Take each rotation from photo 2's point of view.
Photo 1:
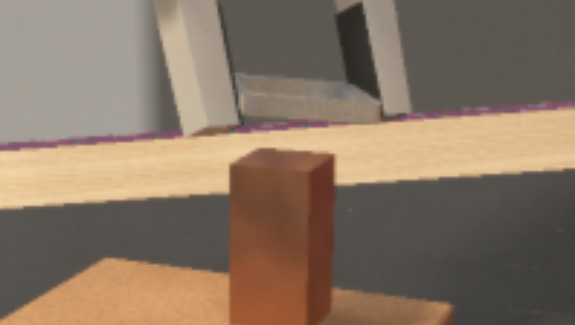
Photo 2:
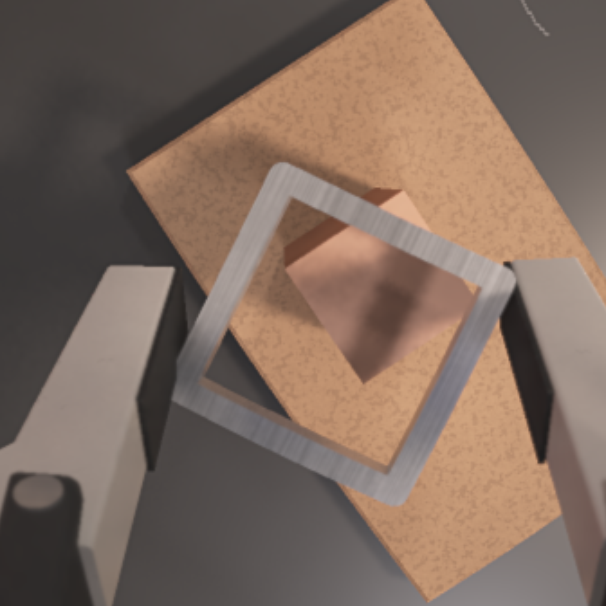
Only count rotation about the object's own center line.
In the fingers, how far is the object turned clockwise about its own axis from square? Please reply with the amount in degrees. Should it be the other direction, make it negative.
27.0
